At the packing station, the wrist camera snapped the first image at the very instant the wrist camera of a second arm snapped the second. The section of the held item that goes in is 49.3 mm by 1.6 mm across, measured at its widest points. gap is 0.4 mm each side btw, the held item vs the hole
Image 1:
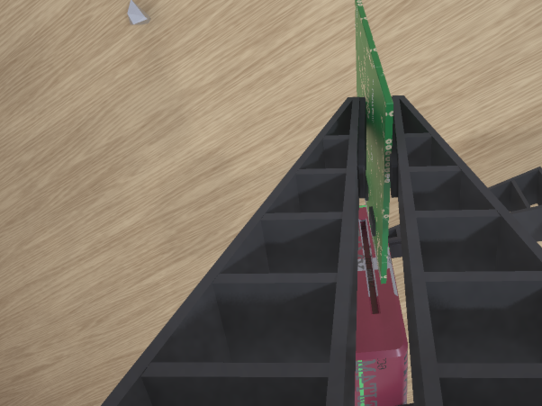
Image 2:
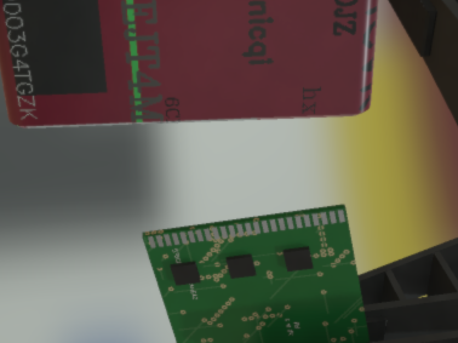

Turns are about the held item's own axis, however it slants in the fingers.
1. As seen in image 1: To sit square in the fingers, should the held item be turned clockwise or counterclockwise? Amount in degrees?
8 degrees clockwise
